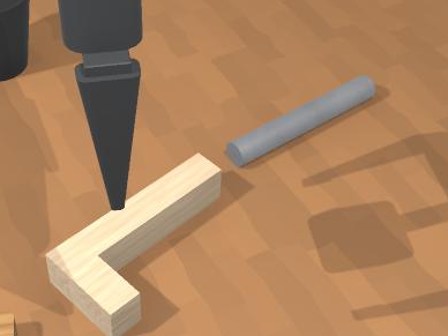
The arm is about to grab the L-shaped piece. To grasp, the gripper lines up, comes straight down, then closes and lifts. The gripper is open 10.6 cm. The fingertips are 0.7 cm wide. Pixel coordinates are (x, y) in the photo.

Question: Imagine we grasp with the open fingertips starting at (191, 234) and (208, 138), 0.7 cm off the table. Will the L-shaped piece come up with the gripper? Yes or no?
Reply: No
